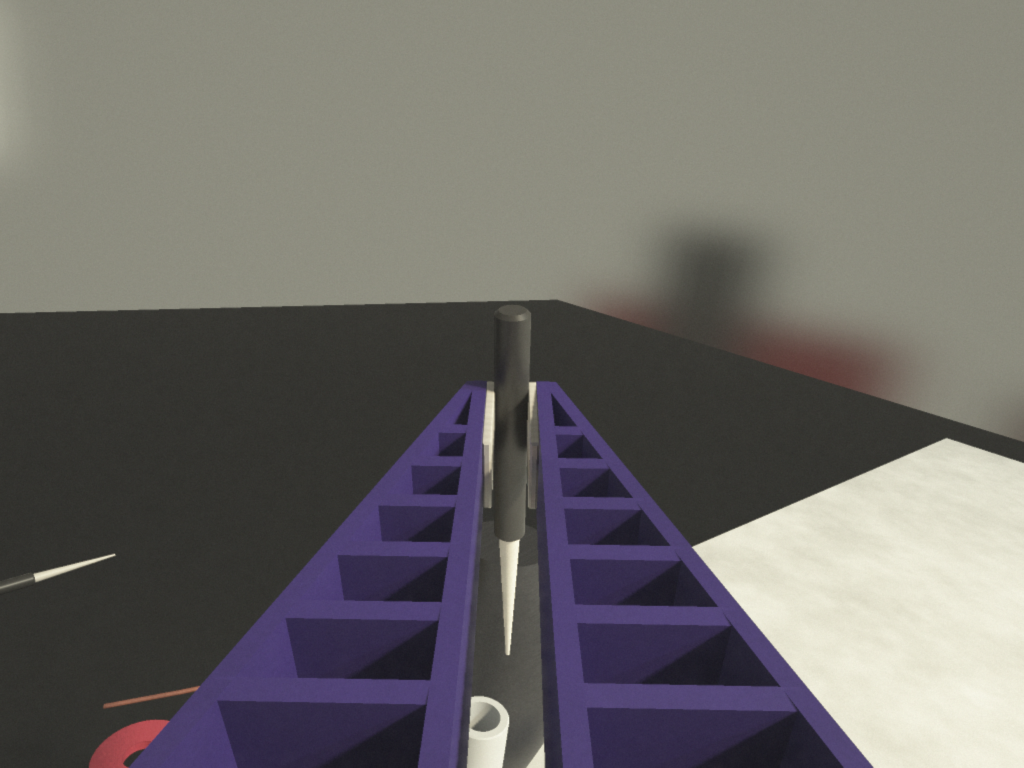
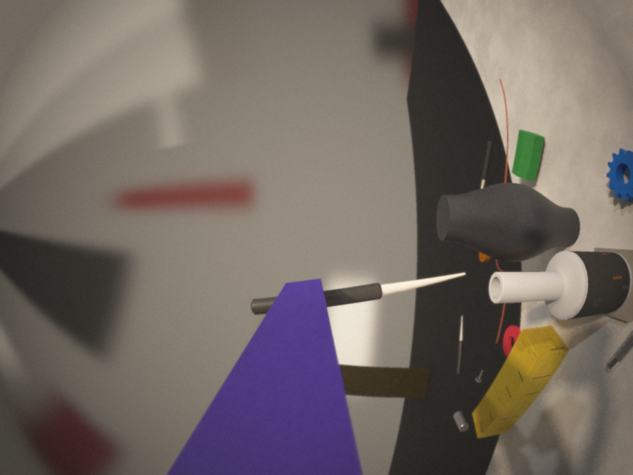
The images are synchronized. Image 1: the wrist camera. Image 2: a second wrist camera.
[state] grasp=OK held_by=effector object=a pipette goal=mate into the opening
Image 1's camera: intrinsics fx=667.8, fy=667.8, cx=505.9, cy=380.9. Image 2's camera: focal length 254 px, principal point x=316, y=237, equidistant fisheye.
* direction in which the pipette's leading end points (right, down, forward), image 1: [-0.01, 0.88, 0.48]
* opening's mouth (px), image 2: x=495, y=287
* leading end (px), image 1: x=507, y=653
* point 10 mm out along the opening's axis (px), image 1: x=484, y=690
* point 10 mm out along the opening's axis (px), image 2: x=480, y=287
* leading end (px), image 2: x=464, y=273
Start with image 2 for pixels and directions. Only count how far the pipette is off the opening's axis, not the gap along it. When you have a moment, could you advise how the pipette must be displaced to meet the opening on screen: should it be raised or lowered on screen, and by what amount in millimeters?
Lowered, 8 mm
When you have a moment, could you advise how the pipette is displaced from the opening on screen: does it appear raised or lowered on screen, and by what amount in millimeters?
Raised, 8 mm
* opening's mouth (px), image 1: x=481, y=716
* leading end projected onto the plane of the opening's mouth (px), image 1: x=499, y=706
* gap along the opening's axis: 20 mm
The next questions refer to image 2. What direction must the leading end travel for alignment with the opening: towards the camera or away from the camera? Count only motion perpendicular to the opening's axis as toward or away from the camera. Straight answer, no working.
towards
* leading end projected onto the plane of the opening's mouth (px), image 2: x=495, y=274
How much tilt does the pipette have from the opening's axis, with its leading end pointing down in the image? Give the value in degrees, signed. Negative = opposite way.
-11.9
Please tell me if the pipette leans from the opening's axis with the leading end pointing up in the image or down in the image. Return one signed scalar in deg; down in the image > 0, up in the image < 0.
-11.9
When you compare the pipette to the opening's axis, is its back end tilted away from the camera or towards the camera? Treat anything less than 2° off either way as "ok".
towards
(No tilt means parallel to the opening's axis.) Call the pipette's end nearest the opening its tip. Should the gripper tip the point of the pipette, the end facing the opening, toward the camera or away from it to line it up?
Toward the camera
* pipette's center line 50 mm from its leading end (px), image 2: x=377, y=291
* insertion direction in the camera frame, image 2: [0.98, 0.04, -0.19]
